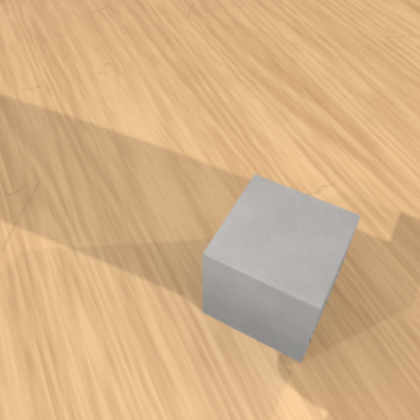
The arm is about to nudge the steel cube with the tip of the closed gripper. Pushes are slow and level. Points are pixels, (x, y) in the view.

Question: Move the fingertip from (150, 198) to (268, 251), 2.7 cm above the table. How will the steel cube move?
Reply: It slides along with almost no turn.

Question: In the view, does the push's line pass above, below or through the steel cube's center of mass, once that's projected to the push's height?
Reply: Through it

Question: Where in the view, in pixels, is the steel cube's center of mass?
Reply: (277, 266)

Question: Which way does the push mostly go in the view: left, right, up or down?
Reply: right
